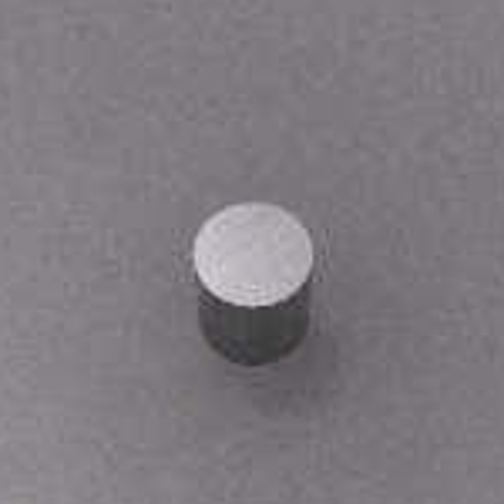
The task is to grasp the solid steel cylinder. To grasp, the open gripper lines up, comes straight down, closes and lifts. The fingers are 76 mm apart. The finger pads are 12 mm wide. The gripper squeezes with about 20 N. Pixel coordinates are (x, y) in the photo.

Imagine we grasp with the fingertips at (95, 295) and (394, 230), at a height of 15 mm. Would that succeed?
Yes
